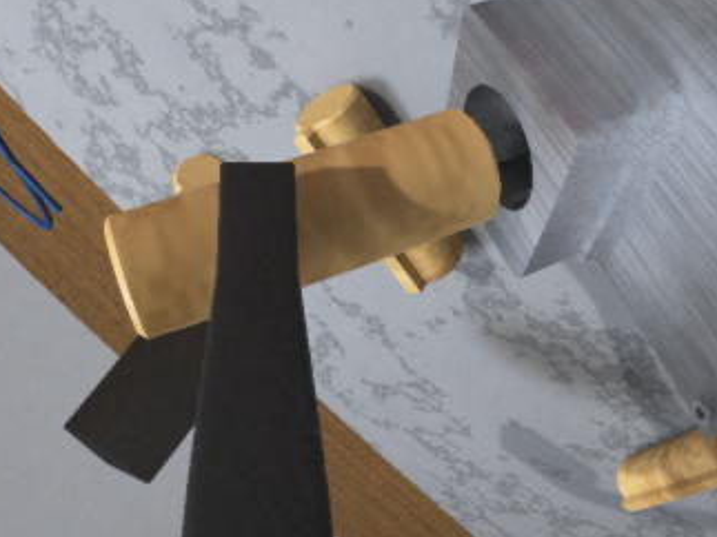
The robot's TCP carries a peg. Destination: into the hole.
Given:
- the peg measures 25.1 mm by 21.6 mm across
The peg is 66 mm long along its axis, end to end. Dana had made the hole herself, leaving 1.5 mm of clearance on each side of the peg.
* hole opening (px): (496, 148)
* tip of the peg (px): (472, 163)
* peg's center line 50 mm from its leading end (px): (210, 251)
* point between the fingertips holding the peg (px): (257, 222)
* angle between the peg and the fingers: 70.5 degrees
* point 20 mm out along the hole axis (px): (401, 180)
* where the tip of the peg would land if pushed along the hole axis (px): (499, 153)
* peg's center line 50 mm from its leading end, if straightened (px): (210, 250)
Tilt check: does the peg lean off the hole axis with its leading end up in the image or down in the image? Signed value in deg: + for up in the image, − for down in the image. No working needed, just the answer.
0.2
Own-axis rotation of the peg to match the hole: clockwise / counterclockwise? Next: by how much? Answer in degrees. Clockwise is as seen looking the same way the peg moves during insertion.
counterclockwise, 10.7 degrees
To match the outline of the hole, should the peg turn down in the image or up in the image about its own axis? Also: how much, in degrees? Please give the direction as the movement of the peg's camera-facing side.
up, 10.7 degrees
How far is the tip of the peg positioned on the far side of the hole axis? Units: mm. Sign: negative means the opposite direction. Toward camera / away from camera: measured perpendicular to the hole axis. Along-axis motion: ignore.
-0.7
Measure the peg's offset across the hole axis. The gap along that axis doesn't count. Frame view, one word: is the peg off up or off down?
down
